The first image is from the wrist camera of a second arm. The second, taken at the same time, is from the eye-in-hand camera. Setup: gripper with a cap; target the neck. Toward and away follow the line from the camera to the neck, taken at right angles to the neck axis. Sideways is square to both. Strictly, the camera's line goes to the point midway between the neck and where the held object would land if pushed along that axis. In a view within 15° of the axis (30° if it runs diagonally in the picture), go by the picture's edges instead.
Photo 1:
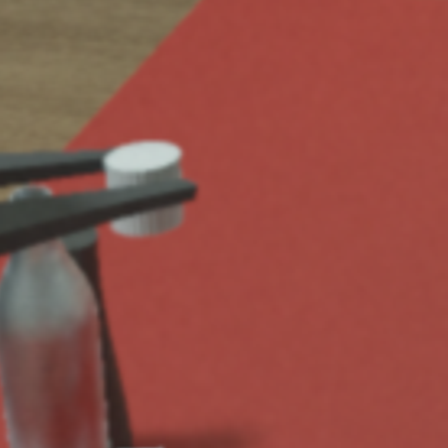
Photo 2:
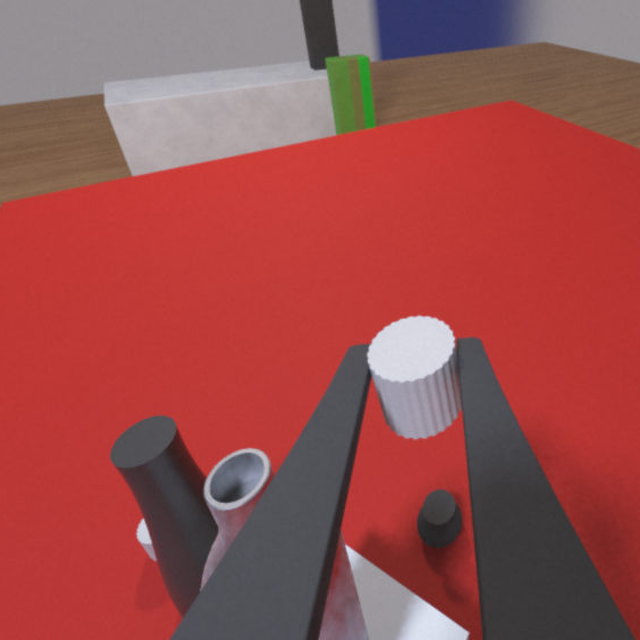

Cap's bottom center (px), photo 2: (423, 401)
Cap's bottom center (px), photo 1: (147, 221)
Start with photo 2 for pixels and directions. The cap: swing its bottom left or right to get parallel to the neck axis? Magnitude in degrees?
Left, 5°
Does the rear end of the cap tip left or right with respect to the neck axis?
Left
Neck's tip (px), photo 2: (237, 476)
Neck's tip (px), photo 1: (30, 195)
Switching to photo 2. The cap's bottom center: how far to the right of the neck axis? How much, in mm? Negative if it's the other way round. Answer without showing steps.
39.2
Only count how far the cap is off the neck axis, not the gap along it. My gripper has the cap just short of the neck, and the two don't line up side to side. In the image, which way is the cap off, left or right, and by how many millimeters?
Right, 39.2 mm
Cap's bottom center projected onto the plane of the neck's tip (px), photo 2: (423, 407)
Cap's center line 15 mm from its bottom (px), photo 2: (413, 354)
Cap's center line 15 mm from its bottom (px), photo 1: (143, 165)
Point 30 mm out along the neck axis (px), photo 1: (18, 93)
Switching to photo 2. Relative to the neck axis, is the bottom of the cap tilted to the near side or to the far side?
Near side
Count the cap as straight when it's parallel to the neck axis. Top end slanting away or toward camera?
away
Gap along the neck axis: 2.2 mm
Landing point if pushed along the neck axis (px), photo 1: (148, 228)
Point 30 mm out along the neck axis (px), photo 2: (194, 374)
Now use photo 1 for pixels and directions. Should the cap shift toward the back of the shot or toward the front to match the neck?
Toward the back
